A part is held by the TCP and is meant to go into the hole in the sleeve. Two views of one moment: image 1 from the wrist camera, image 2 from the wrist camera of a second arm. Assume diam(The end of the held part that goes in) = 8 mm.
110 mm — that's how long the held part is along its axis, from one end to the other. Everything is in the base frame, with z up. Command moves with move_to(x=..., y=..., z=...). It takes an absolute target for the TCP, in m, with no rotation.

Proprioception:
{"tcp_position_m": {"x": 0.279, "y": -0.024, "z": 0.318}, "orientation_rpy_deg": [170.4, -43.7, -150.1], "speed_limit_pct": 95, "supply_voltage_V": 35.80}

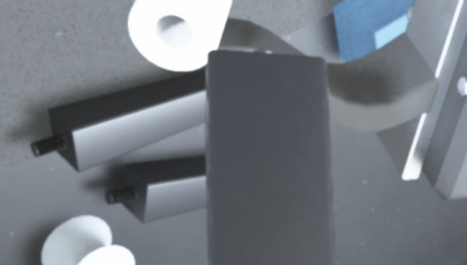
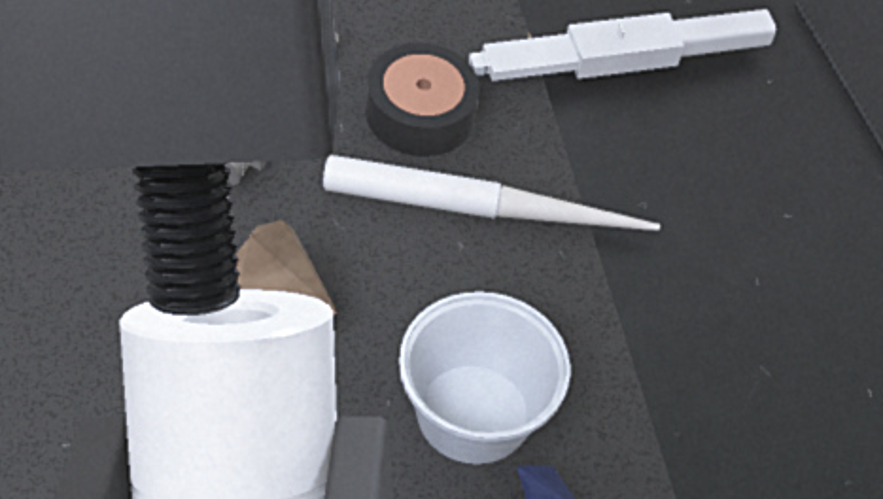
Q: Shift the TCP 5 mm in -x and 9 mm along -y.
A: move_to(x=0.274, y=-0.033, z=0.318)
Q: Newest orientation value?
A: [170.4, -43.7, -150.1]
